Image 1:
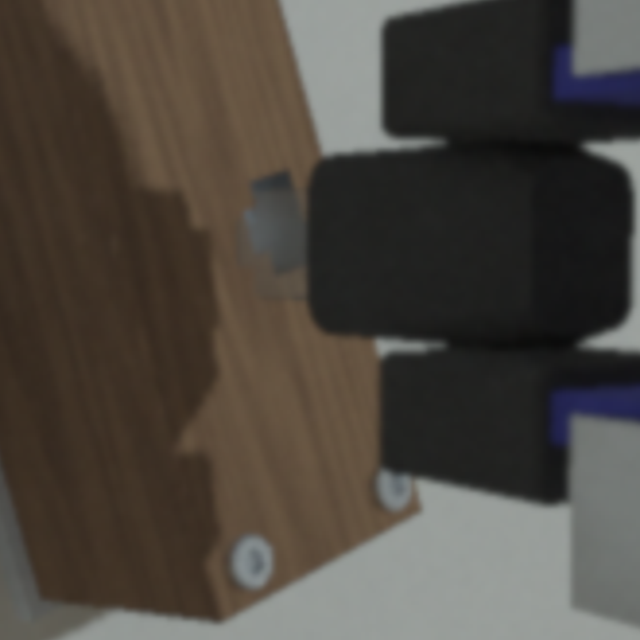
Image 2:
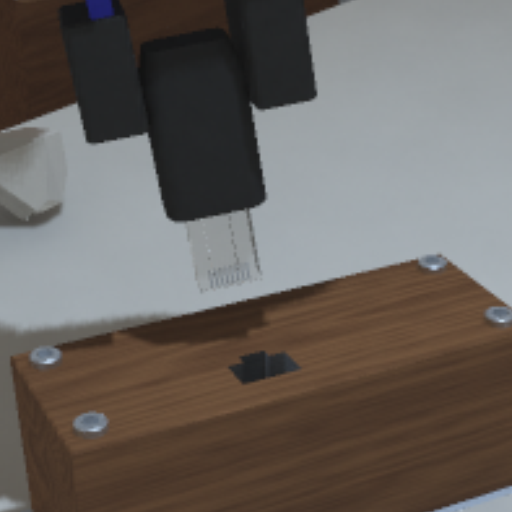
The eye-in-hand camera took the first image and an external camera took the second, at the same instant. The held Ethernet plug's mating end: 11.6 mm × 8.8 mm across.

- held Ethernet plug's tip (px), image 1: (277, 244)
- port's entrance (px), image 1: (282, 222)
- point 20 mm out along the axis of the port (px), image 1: (405, 197)
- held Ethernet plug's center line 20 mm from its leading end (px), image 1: (394, 244)
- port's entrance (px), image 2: (264, 367)
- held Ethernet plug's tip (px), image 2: (229, 280)
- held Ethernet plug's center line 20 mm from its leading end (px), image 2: (209, 177)
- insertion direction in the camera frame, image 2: [0.00, 0.82, 0.57]
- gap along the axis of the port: 12.3 mm
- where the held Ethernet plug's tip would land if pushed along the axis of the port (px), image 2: (230, 337)
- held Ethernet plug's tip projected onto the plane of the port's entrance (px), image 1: (206, 257)
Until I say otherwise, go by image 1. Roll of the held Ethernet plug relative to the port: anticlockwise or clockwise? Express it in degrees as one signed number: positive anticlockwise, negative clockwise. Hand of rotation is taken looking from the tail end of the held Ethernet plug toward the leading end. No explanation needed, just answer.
-16
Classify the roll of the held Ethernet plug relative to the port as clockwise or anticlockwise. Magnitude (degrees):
16° clockwise
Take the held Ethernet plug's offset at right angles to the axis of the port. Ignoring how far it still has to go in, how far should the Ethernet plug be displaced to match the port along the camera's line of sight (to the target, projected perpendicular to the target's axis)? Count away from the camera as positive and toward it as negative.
+13.0 mm
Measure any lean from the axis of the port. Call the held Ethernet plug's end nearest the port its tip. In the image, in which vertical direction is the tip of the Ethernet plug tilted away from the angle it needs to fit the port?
Up
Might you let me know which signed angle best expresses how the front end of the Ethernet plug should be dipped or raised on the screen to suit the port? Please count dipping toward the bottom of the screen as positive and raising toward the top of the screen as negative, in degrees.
+6°
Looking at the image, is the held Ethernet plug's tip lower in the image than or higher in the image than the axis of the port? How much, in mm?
2.4 mm lower
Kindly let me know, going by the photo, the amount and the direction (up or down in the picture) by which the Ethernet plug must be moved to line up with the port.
Up, 2.4 mm
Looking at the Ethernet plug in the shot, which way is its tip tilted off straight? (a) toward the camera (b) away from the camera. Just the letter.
b
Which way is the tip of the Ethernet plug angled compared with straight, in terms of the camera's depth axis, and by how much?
Away from the camera, 9°
